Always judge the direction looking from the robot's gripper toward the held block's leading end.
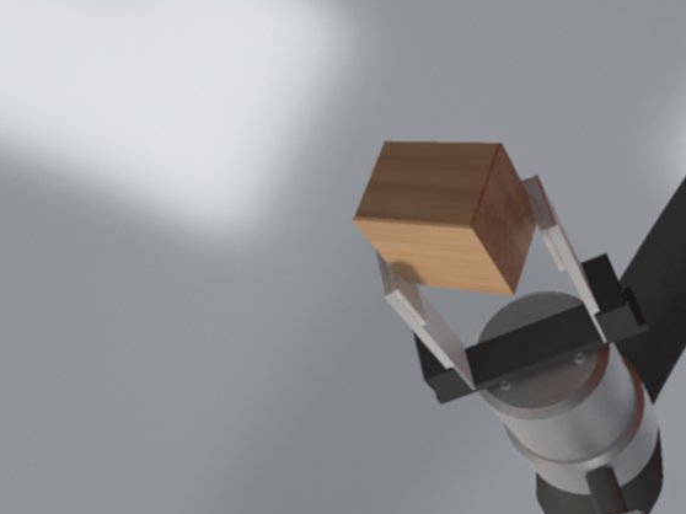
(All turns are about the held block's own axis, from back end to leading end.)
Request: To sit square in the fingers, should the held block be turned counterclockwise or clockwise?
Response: Clockwise

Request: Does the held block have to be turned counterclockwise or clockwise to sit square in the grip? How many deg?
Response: 32° clockwise
